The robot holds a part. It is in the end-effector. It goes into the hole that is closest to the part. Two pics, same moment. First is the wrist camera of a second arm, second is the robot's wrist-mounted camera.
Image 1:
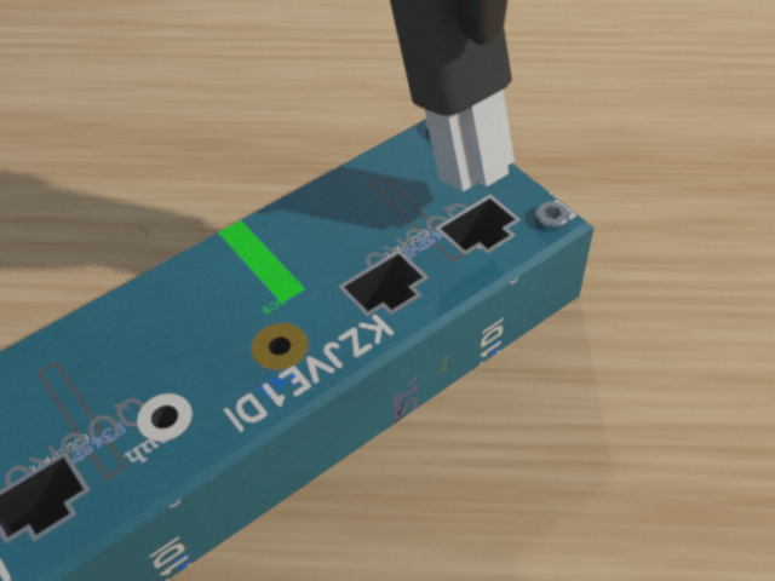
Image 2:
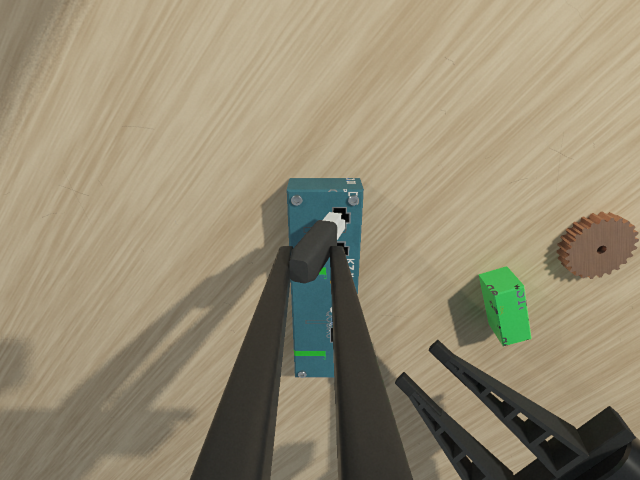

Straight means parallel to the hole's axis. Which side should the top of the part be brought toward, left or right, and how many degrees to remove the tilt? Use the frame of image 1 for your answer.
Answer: Right, 12°
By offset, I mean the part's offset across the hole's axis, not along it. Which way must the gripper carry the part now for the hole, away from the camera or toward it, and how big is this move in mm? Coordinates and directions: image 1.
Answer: Toward the camera, 3 mm.
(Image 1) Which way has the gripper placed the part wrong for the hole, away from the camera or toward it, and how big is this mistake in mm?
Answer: Away from the camera, 3 mm.
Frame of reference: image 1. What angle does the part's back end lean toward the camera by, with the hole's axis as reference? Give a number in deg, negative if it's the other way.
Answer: -14
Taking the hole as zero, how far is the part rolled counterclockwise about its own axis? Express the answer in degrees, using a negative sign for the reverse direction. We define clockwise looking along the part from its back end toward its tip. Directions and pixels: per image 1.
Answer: 0
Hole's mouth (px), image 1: [477, 224]
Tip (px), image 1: [477, 171]
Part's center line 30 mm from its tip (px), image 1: [445, 5]
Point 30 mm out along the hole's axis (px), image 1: [487, 92]
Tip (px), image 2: [335, 222]
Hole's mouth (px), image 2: [339, 217]
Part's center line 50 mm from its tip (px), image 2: [301, 268]
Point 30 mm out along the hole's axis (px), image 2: [342, 242]
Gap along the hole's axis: 10 mm
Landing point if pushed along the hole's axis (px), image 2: [334, 215]
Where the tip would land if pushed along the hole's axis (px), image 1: [474, 211]
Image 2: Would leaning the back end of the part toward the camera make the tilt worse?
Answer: Yes
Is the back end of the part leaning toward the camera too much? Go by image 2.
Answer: Yes
